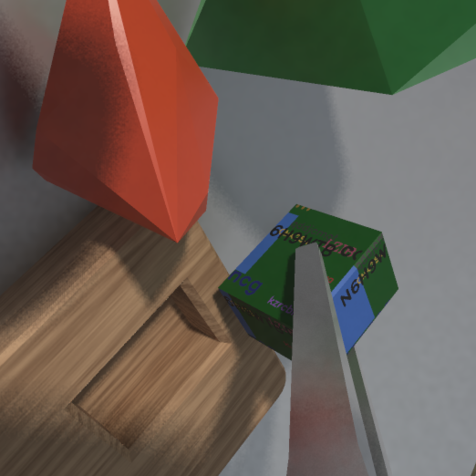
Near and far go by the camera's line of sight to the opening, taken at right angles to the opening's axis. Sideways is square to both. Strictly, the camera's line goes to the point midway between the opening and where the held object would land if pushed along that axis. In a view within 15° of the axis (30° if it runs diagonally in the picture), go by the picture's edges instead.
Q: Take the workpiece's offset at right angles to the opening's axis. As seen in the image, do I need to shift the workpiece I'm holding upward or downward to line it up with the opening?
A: downward
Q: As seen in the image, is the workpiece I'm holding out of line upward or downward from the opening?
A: upward
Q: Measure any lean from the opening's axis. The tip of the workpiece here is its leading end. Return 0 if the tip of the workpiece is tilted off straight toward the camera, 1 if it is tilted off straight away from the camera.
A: 1
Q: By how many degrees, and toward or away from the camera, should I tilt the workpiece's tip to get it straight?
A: 2 degrees, toward the camera.
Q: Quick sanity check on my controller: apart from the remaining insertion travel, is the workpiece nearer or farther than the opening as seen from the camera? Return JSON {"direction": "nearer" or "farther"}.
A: {"direction": "farther"}
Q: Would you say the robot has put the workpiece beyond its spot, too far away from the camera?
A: Yes
